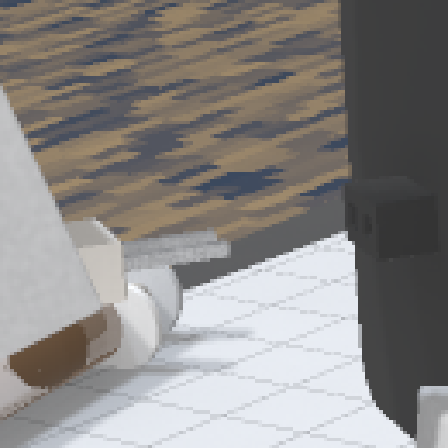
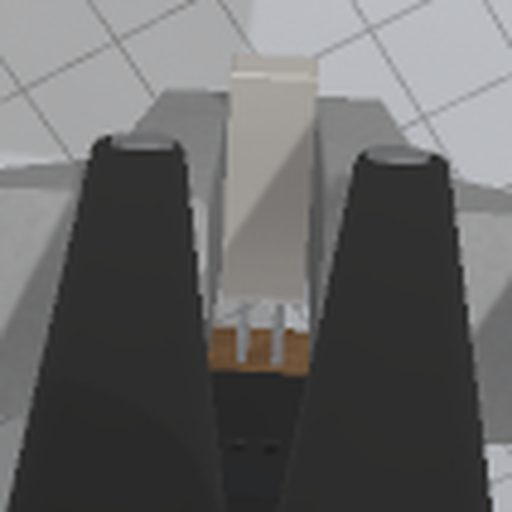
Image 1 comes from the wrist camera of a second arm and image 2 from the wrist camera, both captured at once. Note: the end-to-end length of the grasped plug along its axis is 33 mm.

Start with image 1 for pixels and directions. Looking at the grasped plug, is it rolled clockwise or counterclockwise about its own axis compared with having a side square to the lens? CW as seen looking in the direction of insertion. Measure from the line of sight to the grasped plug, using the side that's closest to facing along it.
clockwise

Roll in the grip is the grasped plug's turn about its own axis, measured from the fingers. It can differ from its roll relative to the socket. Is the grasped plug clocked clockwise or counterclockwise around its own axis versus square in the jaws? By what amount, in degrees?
0°
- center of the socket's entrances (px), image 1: (360, 221)
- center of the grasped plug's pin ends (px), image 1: (220, 242)
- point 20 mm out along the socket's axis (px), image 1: (100, 260)
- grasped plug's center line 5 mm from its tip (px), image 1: (155, 252)
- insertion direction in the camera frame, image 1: [0.98, -0.15, 0.14]
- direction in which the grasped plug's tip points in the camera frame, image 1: [0.98, -0.15, 0.14]
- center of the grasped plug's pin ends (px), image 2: (259, 361)
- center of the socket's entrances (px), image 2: (254, 447)
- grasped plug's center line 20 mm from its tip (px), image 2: (268, 188)
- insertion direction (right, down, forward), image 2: [-0.03, 0.88, 0.48]
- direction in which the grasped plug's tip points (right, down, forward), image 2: [-0.03, 0.88, 0.48]
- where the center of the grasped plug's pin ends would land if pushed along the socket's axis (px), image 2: (254, 447)
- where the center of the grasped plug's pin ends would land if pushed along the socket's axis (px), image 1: (360, 221)
